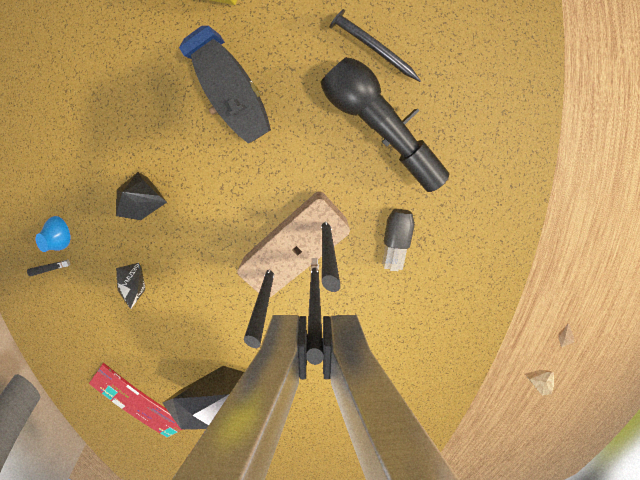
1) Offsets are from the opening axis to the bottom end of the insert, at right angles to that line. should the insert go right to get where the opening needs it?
no
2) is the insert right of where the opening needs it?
yes
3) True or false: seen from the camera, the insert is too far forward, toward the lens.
False
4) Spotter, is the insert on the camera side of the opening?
No
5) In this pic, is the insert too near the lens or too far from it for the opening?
Too far
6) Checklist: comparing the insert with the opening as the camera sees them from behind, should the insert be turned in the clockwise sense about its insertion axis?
No
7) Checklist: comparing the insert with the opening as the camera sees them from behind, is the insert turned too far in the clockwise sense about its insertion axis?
Yes
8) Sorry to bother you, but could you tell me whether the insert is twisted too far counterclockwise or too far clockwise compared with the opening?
Clockwise
